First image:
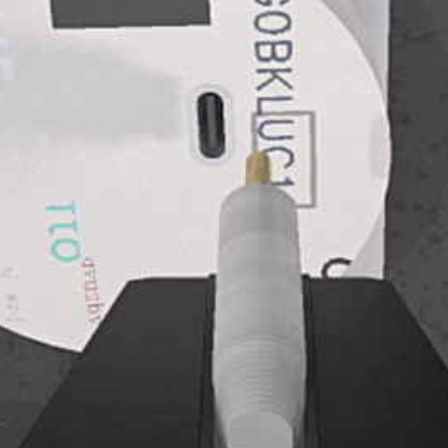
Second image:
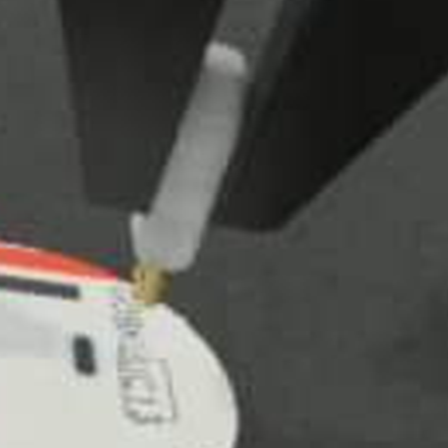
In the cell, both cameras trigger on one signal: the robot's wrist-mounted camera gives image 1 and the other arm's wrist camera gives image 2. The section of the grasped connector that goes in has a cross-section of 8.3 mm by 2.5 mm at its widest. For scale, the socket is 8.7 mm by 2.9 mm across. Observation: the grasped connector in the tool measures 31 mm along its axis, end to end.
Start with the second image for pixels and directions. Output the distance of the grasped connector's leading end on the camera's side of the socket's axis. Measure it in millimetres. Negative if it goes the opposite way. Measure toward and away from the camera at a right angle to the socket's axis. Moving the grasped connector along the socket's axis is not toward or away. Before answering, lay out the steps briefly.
The second image: leading end at (144, 291), socket at (84, 355)
The first image: leading end at (258, 184), socket at (211, 125)
Let g be the gap along the axis, d the offset away from the second image's camera, and s the offset to the right in the second image
s ≈ 4.8 mm
In the second image it looks 9.9 mm out along the axis: 0.82 g + 0.58 d - 0.01 s = 9.9
In the first image it looks 5.4 mm out along the axis: 0.57 g - 0.81 d + 0.13 s = 5.4
Solving: g = 10.9 mm, d = 1.8 mm
Answer: -1.8
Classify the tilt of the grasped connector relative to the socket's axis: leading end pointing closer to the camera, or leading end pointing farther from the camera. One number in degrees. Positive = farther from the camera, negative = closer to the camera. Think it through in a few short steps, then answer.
Leading end at (144, 291)
30 mm back along its center line: (219, 69)
If it were straight, that would be at (217, 69)
The difference has a component of 0.6 px farther from the camera
At about 3.57 px/mm, that's 0.6 / 3.57 = 0.2 mm
Its rear end leans asin(0.2 / 30) = 0° that way
Answer: 0
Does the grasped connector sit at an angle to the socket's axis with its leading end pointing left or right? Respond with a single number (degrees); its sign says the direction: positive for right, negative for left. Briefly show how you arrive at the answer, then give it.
Leading end at (144, 291)
30 mm back along its center line: (219, 69)
If it were straight, that would be at (217, 69)
The difference has a component of 1.6 px right
At about 9.19 px/mm, that's 1.6 / 9.19 = 0.2 mm
Its rear end leans asin(0.2 / 30) = 0° that way
Answer: 0
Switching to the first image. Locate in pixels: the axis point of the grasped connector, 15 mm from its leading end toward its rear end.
(258, 293)
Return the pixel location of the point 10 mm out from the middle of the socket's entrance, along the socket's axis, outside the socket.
(207, 184)
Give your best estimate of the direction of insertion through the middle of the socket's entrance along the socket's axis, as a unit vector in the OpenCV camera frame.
[0.00, -0.43, 0.90]
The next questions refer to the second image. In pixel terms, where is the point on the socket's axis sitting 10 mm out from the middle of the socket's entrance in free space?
(103, 293)
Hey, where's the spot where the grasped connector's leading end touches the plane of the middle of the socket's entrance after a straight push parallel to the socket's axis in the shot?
(122, 358)
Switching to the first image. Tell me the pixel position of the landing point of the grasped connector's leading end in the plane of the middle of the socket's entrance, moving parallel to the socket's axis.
(258, 120)
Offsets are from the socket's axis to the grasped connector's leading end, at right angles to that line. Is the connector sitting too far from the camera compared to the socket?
No
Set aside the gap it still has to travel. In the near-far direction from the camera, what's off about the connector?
It's too near the camera.
